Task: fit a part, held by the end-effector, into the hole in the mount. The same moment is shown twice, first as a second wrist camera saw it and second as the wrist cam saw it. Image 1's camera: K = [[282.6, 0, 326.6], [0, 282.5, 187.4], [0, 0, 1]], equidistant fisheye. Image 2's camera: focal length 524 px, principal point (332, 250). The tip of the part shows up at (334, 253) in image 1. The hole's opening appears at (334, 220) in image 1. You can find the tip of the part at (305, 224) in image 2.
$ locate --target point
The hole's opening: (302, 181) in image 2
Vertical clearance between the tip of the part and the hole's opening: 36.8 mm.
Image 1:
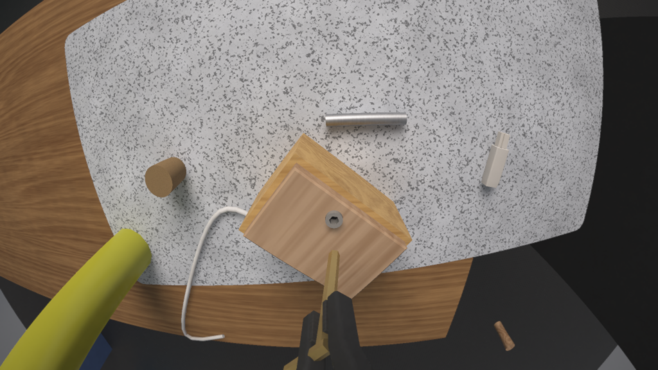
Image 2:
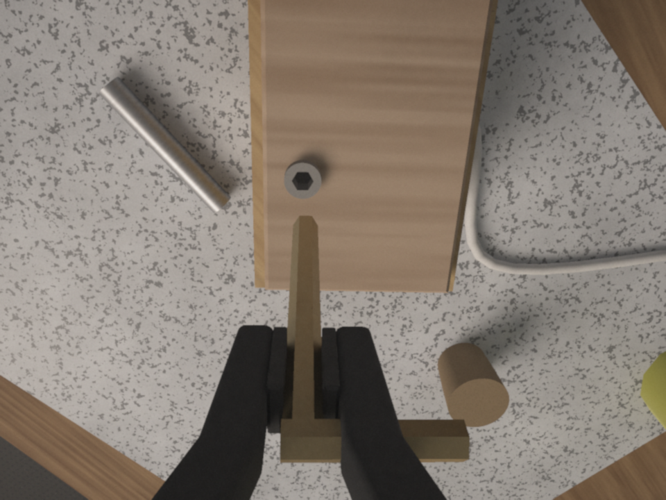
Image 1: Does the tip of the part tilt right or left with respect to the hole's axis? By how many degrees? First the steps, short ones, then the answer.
Tip at (334, 253)
50 mm back along its center line: (327, 317)
If it were straight, that would be at (336, 322)
The difference has a component of 9.3 px left
At about 2.45 px/mm, that's 9.3 / 2.45 = 3.8 mm
Its tail end leans asin(3.8 / 50) = 4° that way, so its tip points right
So: Right, 4°
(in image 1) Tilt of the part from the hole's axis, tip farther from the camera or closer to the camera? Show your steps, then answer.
If it were straight, the part would be seen about 35° from end-on
It's seen about 32° from end-on
Its tail end leans 35 - 32 = 3° closer to the camera, so its tip points farther from the camera
So: Farther
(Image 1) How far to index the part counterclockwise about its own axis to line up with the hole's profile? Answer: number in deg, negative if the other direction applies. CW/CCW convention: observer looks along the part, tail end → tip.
0
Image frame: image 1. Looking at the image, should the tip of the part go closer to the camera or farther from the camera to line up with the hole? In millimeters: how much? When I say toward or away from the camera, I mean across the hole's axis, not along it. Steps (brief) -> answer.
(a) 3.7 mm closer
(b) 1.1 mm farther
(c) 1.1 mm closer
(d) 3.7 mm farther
Image 1: tip at (334, 253), hole at (334, 220)
Image 2: tip at (305, 224), hole at (302, 181)
Let g be the gap along the axis, d the offset away from image 1's camera, and s the offset to the right in image 1
s ≈ -0.7 mm
In image 1 it looks 18.6 mm out along the axis: 0.48 g + 0.88 d = 18.6
In image 2 it looks 10.8 mm out along the axis: 0.3 g - 0.65 d - 0.7 s = 10.8
Solving: g = 36.7 mm, d = 1.1 mm
So: c
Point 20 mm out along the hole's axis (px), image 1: (334, 236)
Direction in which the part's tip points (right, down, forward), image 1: [0.08, -0.32, 0.94]
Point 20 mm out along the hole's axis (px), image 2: (301, 202)
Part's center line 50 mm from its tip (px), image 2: (303, 361)
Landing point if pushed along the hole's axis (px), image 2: (306, 180)
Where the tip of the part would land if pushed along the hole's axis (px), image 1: (333, 222)
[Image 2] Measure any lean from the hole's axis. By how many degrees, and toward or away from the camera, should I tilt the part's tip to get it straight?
5 degrees, away from the camera.
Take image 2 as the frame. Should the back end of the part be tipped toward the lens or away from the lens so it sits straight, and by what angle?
Toward the lens, 5°
